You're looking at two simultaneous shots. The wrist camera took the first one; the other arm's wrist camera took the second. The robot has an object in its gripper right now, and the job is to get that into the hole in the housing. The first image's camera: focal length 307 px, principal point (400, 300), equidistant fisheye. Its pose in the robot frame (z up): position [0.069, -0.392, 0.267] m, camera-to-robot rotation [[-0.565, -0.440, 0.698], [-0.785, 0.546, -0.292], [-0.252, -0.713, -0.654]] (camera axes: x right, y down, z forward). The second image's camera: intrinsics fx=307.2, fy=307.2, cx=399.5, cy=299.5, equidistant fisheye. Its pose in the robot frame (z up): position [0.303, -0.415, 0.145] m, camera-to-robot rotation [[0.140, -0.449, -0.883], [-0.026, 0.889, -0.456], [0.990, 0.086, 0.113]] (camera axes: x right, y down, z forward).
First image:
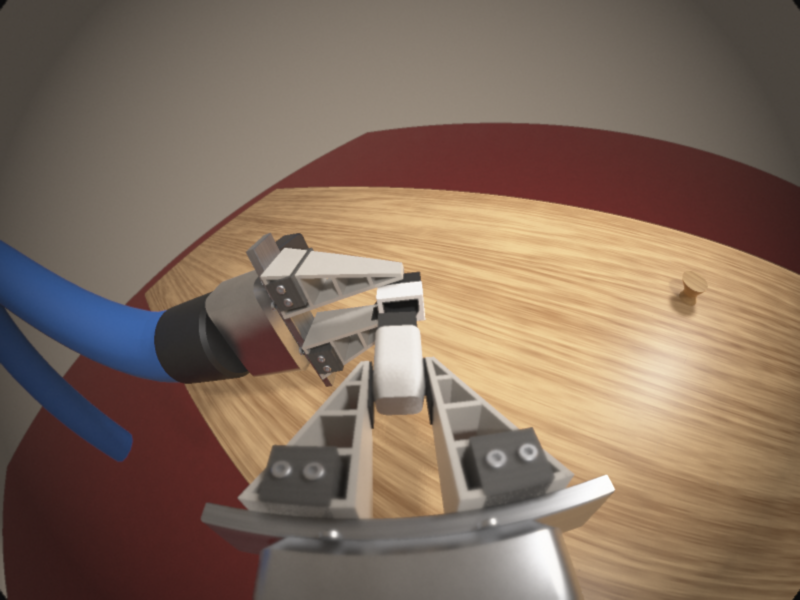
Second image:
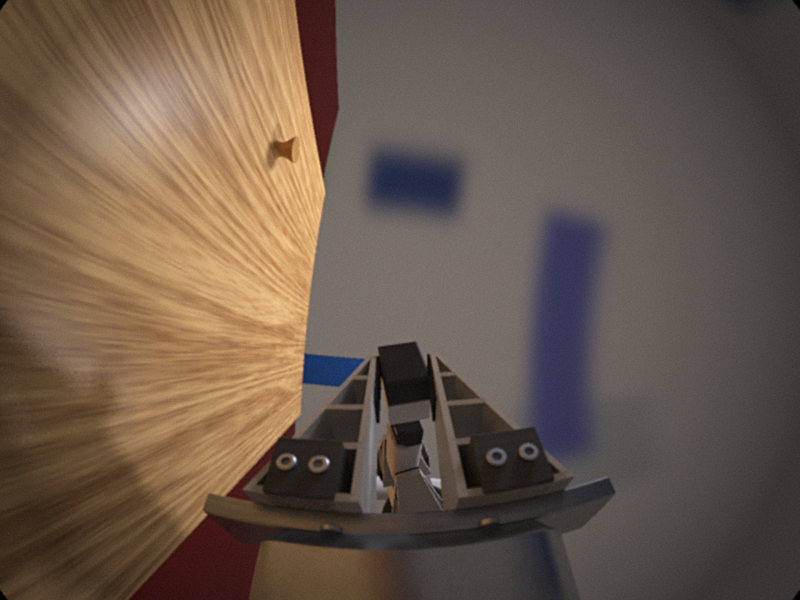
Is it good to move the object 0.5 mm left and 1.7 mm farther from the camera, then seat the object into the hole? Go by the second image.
No. Swing the object's back end 4 degrees right, pivoting on its leading end. Roll it 5 degrees counterclockwise, as seen from its back end. Then make that move, and push it straight in.
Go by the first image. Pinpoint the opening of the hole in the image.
(401, 309)
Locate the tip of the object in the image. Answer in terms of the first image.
(397, 321)
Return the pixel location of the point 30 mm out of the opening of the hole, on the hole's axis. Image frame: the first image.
(401, 351)
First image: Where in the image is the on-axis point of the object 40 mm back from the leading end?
(398, 390)
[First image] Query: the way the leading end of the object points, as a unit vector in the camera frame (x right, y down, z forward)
[-0.02, -0.60, 0.80]
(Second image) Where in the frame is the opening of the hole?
(404, 402)
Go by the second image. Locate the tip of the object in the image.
(405, 418)
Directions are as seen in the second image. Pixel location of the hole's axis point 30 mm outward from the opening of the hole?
(405, 440)
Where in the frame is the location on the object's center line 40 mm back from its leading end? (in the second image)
(401, 462)
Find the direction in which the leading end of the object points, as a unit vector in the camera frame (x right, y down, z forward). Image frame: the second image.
[0.04, -0.87, -0.49]
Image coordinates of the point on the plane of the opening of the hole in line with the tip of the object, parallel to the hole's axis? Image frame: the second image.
(405, 405)
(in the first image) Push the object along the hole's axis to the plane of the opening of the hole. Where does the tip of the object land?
(397, 309)
